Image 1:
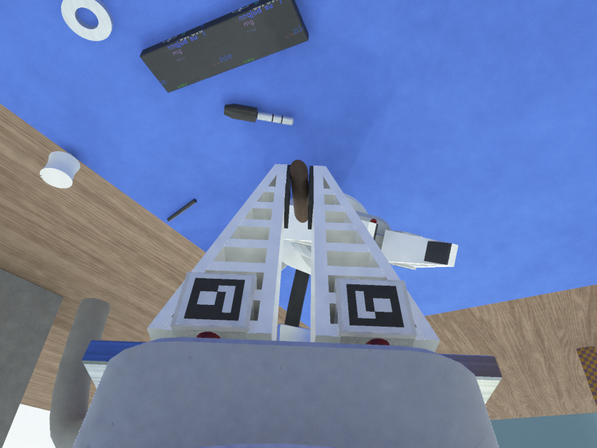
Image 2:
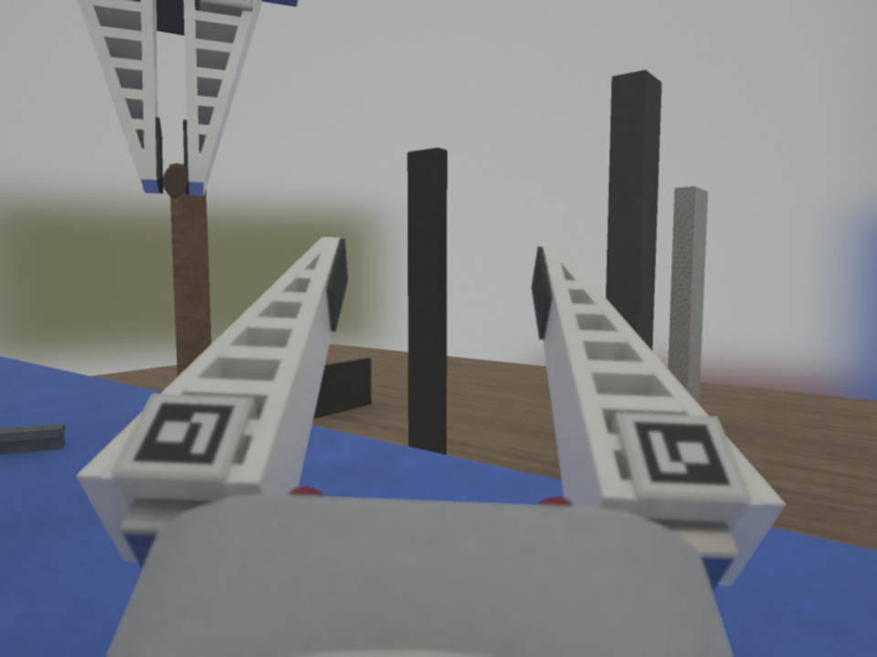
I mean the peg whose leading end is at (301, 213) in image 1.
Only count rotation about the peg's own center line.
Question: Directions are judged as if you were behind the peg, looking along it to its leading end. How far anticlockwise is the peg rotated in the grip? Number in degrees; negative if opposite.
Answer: 11
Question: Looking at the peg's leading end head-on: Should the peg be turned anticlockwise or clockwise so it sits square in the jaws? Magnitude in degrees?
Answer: 11° anticlockwise
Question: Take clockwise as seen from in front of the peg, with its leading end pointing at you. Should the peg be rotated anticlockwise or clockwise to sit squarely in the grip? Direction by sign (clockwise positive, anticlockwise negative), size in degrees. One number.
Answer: -11
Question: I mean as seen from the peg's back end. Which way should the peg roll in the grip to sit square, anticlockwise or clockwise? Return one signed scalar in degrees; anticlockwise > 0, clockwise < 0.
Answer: -11
